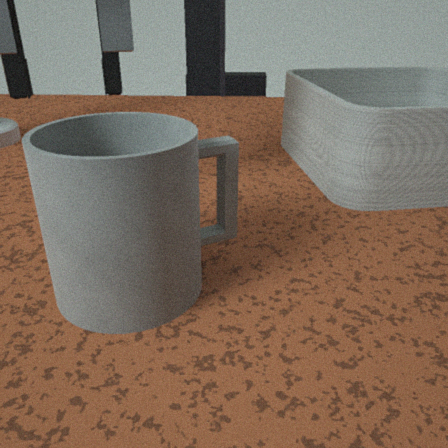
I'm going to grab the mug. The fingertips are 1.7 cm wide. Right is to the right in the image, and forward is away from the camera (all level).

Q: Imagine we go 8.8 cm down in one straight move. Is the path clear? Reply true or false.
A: true
